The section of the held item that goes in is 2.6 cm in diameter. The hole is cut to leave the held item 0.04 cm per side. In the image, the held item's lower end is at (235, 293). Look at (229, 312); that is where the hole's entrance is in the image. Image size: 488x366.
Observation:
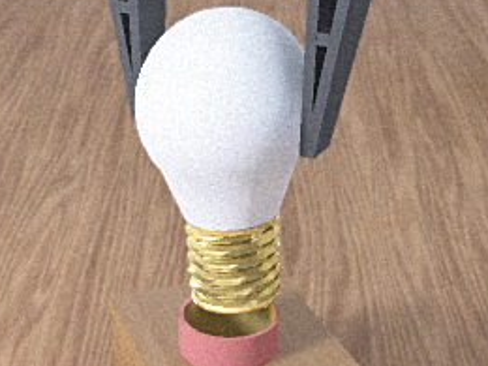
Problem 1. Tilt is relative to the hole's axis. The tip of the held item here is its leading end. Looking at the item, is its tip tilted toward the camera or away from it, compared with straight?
toward
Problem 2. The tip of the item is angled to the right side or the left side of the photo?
It is angled to the right side.
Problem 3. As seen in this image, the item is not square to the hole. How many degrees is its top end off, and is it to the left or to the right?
4 degrees, to the left
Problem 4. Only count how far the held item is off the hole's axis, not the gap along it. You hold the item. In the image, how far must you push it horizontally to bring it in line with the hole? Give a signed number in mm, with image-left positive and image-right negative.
+1.7 mm
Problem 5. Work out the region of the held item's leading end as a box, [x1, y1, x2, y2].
[194, 274, 276, 314]
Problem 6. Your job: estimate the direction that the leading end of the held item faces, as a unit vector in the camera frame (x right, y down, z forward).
[0.10, 0.82, 0.56]
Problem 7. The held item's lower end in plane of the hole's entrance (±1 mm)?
no
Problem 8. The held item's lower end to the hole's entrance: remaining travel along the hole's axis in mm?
5.5 mm
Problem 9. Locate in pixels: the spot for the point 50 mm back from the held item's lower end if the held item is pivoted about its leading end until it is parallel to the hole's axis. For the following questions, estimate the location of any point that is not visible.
(238, 125)
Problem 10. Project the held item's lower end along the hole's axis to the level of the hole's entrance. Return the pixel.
(235, 310)
